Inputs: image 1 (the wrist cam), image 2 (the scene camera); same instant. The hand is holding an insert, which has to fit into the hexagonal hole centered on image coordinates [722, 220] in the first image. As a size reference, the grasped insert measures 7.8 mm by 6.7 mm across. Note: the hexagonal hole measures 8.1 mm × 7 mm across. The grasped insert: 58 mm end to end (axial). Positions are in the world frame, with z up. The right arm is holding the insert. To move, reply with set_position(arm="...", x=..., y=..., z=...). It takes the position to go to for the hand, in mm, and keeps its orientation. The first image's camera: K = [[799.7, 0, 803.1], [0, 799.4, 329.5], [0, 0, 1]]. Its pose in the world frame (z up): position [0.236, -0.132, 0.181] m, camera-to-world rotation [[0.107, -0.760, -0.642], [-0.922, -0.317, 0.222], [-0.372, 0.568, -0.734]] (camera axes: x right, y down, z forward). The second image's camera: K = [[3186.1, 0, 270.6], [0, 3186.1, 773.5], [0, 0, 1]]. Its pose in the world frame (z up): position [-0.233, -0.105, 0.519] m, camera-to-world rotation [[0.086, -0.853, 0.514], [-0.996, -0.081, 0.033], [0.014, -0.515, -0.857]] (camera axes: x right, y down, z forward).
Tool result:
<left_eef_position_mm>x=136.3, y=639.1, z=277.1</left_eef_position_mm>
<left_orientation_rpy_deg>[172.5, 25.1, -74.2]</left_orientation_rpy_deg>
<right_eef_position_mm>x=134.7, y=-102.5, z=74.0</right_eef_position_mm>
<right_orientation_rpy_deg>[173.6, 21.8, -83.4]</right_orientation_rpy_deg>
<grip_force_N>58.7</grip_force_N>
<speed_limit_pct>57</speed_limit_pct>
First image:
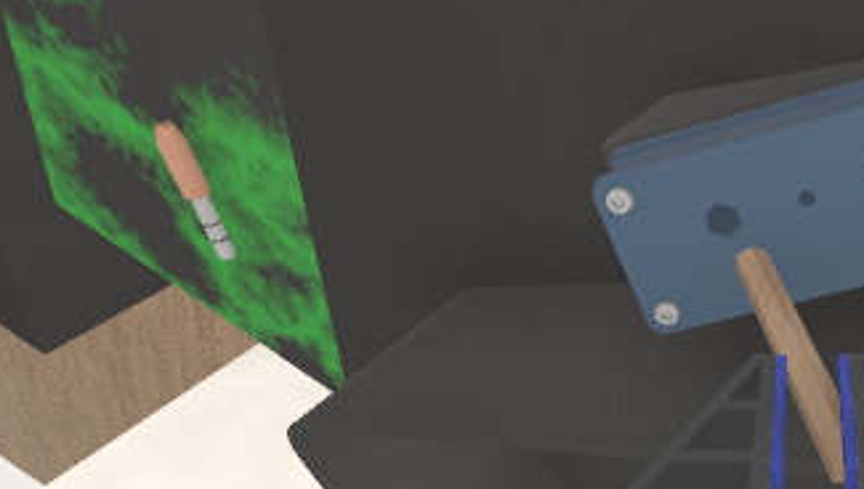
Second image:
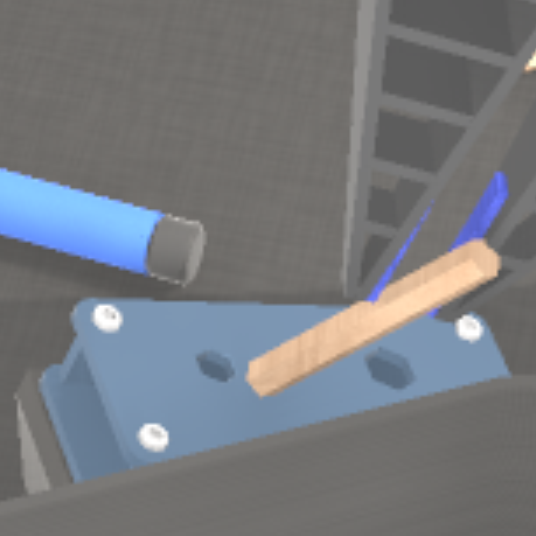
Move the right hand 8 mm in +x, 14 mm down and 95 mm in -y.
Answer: set_position(arm="right", x=142.7, y=-197.5, z=60.0)
